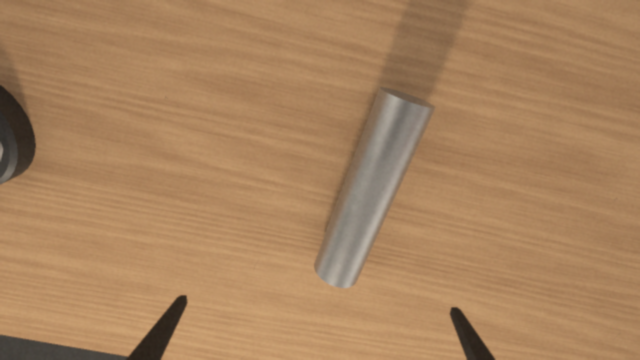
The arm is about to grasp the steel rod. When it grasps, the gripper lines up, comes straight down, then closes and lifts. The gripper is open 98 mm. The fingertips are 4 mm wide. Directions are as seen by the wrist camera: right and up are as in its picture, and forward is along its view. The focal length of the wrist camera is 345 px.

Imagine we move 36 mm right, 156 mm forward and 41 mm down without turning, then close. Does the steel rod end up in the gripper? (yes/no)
no

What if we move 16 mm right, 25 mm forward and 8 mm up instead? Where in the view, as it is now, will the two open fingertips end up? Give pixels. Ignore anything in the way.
[245, 261] and [465, 270]

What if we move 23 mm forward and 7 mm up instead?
[207, 264] and [430, 273]

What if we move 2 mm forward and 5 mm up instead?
[188, 284] and [448, 296]

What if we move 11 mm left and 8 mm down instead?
[158, 321] and [421, 332]

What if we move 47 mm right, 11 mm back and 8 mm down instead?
[311, 332] and [600, 345]

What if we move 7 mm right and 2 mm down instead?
[204, 305] and [468, 317]

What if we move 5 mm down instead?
[187, 313] and [450, 324]

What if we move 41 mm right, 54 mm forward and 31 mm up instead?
[303, 205] and [488, 213]
